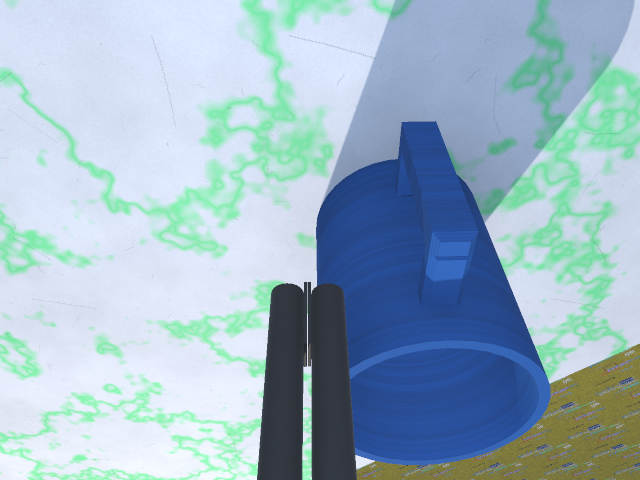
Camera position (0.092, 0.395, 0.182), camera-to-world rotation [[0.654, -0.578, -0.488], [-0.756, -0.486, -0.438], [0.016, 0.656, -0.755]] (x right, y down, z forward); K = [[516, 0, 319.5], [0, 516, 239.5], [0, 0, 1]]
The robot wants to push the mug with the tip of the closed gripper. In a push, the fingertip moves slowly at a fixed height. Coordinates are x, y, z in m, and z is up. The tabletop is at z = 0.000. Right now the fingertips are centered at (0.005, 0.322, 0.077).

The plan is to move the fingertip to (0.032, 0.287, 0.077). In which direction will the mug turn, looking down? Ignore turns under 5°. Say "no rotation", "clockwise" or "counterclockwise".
clockwise
